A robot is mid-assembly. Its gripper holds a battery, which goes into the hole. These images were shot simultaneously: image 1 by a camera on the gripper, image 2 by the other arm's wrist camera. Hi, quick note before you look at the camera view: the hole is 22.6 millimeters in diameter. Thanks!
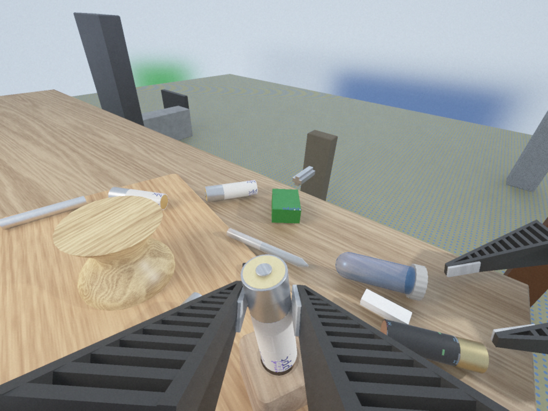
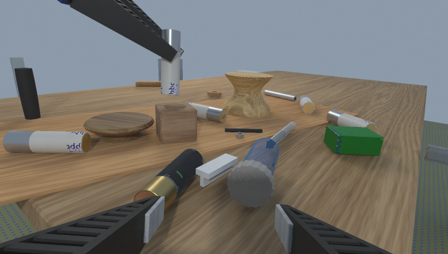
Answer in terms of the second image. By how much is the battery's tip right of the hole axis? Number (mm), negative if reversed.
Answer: -5.7
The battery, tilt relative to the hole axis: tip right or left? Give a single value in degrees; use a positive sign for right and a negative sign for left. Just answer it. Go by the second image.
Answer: -2
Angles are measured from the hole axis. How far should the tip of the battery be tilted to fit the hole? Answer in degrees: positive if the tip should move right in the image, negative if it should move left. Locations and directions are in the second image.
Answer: +2°
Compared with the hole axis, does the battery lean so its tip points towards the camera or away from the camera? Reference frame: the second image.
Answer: towards
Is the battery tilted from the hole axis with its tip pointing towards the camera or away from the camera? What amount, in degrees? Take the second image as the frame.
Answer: towards, 9°
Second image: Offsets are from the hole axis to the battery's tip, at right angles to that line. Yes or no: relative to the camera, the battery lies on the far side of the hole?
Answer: Yes
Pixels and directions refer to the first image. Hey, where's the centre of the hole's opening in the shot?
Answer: (278, 354)
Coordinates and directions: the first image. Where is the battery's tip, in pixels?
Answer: (279, 353)
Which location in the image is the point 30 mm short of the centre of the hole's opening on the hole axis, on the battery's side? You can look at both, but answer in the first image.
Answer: (281, 327)
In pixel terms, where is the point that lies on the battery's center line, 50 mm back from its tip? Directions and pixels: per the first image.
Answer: (269, 299)
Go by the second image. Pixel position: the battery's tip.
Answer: (170, 94)
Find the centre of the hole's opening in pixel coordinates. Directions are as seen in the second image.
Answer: (175, 106)
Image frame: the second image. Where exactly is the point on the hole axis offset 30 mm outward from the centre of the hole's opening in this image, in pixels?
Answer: (174, 80)
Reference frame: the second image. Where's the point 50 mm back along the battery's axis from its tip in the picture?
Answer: (170, 49)
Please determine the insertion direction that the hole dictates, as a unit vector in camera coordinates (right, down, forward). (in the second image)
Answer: [-0.04, 0.95, 0.31]
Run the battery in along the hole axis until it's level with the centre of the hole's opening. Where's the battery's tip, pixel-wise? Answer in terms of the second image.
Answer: (170, 106)
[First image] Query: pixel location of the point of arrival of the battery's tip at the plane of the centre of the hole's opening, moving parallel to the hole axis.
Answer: (277, 364)
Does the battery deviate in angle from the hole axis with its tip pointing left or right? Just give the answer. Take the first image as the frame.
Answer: right
